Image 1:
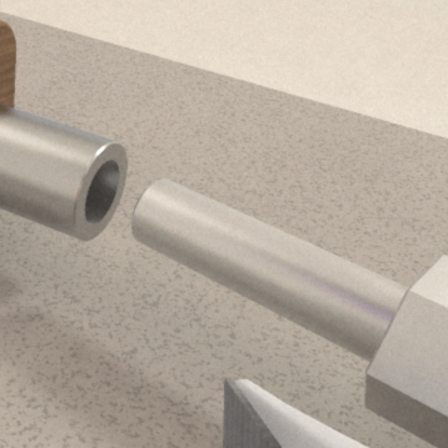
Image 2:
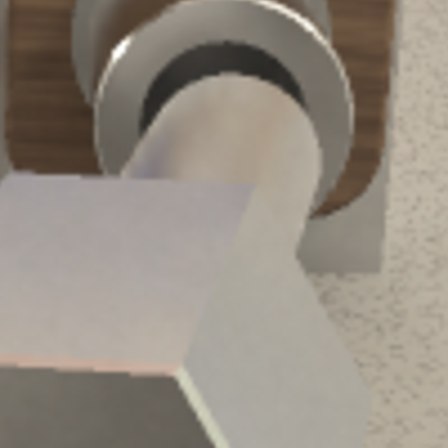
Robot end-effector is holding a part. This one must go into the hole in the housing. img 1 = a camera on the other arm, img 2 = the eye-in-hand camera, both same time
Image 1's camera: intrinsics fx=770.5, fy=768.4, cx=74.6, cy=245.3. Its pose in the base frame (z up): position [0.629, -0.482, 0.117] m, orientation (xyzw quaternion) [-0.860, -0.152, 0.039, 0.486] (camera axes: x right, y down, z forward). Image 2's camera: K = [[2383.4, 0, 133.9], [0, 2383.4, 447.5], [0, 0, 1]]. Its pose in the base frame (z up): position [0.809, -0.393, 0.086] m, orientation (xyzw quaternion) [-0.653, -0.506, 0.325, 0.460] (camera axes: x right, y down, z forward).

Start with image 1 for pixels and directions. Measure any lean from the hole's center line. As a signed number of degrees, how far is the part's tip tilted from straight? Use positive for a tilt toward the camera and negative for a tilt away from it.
-9°

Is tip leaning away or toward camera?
away
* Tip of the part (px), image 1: (150,209)
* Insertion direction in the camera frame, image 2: [-0.03, -0.37, 0.93]
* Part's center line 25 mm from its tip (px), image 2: (199,233)
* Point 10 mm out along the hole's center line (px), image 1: (138,205)
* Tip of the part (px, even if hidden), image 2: (233,159)
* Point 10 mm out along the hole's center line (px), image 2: (230,150)
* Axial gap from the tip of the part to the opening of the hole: 13.1 mm
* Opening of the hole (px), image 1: (102,192)

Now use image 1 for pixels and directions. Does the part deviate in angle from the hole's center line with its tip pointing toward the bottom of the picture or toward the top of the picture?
Up
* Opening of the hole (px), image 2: (223,125)
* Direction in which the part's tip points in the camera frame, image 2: [0.15, -0.36, 0.92]
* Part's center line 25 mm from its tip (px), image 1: (240,252)
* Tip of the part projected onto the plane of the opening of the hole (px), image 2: (224,125)
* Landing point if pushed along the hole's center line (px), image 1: (102,192)
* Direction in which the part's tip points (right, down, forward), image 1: [-0.74, -0.41, 0.54]
